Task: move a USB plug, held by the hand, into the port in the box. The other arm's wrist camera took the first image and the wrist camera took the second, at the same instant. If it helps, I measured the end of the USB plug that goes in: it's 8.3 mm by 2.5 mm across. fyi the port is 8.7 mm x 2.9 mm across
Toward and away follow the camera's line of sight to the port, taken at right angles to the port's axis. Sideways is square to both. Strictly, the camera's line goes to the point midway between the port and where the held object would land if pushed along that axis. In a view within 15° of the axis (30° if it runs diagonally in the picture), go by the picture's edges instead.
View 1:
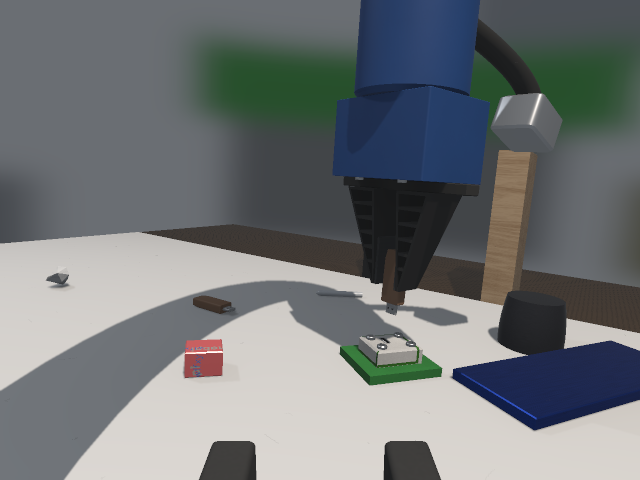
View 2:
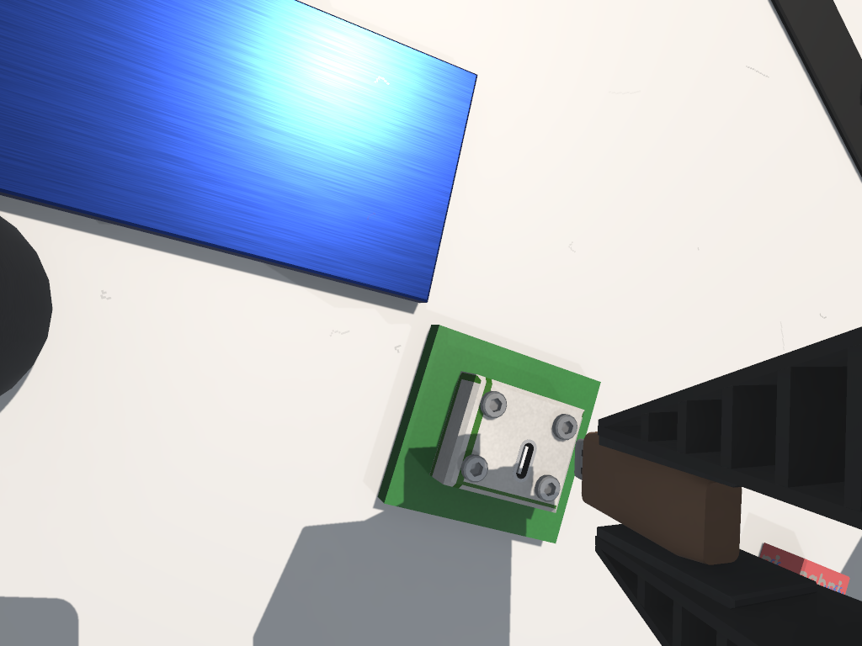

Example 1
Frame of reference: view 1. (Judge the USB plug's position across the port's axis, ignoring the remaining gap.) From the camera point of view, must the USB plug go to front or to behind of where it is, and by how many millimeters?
To behind, 4.5 mm
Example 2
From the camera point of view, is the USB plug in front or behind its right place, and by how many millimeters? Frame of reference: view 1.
In front, 4.5 mm
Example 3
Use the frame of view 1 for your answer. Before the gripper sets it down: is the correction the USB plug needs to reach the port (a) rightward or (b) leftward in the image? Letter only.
b
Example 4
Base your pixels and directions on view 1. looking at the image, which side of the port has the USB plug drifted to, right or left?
right
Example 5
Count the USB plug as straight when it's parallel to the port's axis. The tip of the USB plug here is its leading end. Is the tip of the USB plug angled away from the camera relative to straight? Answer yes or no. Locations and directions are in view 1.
no
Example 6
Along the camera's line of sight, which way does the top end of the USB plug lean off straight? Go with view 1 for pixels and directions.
Away from the camera
